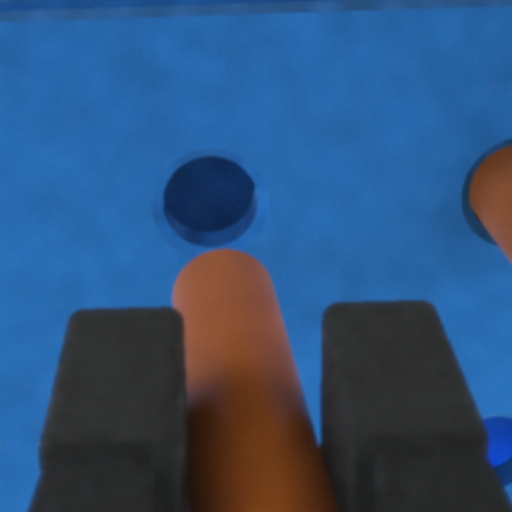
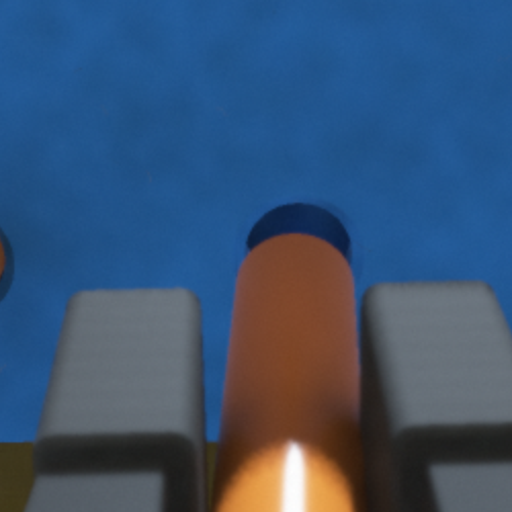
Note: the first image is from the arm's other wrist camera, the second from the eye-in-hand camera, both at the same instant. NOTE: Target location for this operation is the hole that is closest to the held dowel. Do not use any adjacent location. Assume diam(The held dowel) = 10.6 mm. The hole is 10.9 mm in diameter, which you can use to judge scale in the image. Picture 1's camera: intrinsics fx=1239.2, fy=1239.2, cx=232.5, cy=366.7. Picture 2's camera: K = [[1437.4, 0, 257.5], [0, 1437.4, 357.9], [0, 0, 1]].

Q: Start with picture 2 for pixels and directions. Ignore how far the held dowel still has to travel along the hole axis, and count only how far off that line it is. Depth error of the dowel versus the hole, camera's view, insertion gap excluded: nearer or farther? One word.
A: nearer
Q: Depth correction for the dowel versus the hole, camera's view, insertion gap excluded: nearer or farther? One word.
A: farther
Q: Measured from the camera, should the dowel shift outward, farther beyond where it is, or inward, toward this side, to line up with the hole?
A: Outward
